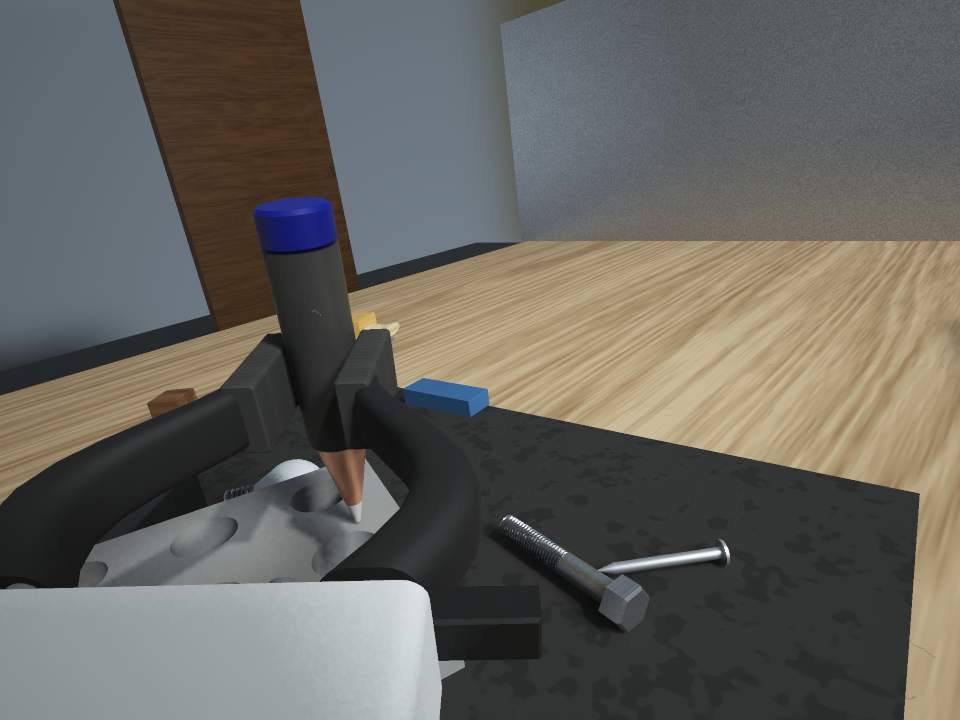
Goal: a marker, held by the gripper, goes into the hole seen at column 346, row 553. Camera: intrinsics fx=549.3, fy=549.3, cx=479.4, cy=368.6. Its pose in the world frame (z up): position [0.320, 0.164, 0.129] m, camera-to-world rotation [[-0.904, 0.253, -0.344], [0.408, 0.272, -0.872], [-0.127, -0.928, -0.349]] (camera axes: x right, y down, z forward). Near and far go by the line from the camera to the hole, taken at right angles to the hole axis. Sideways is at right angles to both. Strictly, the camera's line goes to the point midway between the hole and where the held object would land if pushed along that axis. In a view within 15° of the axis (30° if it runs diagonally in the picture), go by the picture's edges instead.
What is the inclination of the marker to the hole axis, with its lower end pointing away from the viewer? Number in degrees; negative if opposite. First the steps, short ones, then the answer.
Lower end at [357, 519]
50 mm back along its center line: [327, 374]
If it were straight, that would be at [319, 365]
The difference has a component of 8.2 px toward the viewer
At about 1.15 px/mm, that's 8.2 / 1.15 = 7.1 mm
Its upper end leans asin(7.1 / 50) = 8° that way, so its lower end points away from the viewer
Answer: 8
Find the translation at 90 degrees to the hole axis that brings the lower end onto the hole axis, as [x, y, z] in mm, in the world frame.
[6.0, 11.8, 0.0]
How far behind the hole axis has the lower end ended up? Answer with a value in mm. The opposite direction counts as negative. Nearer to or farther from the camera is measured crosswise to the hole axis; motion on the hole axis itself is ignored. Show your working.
Lower end at [357, 519], hole at [346, 553]
Gap along the axis ≈ 1.4 mm
Pushed straight in, it lands at [358, 523]
Its miss has a component of 24.3 px away from the viewer
Scale that way ≈ 1.99 px/mm
Offset = 24.3 / 1.99 = 12.2 mm
Answer: 12.2
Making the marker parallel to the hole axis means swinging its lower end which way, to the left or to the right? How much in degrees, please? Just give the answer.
right, 1 deg
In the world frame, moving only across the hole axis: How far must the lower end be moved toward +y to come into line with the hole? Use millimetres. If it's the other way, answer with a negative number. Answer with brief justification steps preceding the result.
Move to the right ≈ -5.2 mm, along [-1.00, 0.07, 0.00]
Move away from the viewer ≈ -12.2 mm, along [-0.07, -1.00, 0.00]
y: -5.2 × 0.07 + -12.2 × -1.0 = 11.8 mm
Answer: 11.8
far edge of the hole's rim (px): [342, 533]
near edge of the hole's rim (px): [351, 574]
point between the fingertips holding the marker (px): [333, 361]
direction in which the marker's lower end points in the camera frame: [0.05, 0.88, 0.47]
